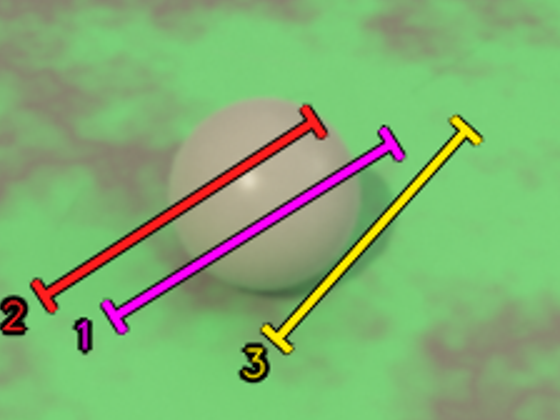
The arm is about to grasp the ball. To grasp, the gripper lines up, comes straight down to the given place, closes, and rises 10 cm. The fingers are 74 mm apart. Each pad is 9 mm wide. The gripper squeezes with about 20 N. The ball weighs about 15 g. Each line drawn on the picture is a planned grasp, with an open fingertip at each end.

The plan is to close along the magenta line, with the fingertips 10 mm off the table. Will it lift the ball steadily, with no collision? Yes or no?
Yes
